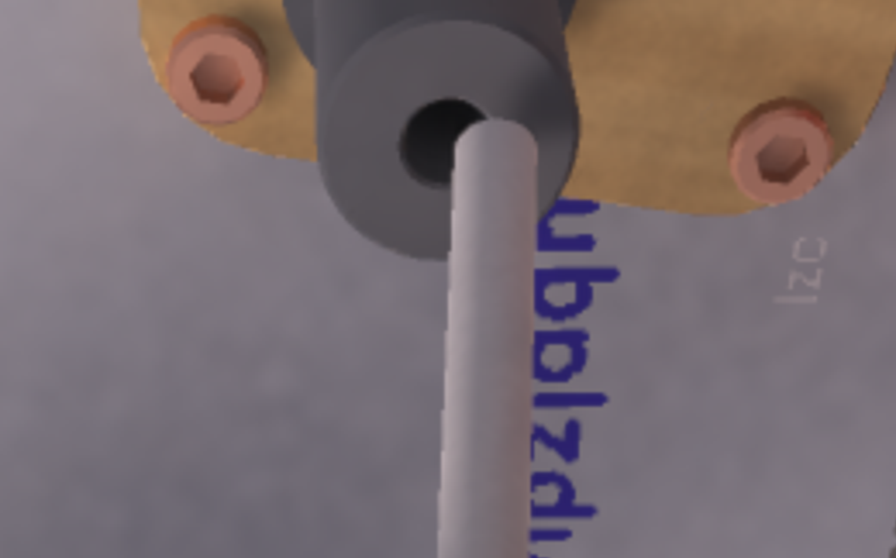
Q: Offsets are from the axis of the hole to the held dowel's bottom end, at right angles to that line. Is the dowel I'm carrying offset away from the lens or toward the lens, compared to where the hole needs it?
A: It's offset toward the lens.

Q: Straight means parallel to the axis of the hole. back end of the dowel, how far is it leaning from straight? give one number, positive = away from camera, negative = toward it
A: +15.5°

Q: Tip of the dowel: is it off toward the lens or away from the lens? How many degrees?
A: Toward the lens, 15.5°

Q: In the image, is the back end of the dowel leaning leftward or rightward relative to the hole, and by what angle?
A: Leftward, 6.2°

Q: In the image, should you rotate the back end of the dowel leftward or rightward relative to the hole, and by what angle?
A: Rightward, 6.2°

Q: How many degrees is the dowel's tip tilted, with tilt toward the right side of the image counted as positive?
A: 6.2°

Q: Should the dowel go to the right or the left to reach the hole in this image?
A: The left
